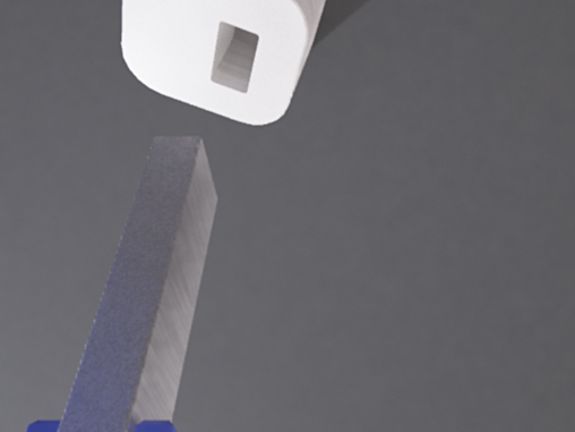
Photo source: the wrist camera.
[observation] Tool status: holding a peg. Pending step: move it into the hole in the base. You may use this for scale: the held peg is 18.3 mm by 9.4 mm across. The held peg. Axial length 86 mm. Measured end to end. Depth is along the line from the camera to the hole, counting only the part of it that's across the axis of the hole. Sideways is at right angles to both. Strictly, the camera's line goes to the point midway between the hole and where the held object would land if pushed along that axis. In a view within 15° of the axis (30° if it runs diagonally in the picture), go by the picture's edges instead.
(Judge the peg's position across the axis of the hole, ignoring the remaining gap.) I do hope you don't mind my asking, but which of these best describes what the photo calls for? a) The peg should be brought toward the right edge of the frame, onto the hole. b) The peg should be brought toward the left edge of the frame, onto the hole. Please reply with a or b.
b
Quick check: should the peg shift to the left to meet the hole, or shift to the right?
It should shift to the left.
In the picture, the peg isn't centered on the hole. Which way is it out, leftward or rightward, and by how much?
Rightward, 1.8 mm
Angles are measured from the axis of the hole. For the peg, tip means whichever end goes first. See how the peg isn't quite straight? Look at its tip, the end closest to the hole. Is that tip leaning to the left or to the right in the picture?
Left
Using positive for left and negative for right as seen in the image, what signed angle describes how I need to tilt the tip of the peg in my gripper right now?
-8.3°
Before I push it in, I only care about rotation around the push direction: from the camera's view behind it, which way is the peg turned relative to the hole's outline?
Counterclockwise
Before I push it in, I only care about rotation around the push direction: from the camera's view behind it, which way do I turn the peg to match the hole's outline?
Clockwise
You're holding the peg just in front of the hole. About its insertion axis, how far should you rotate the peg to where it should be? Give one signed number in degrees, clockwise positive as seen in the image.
+18.0°
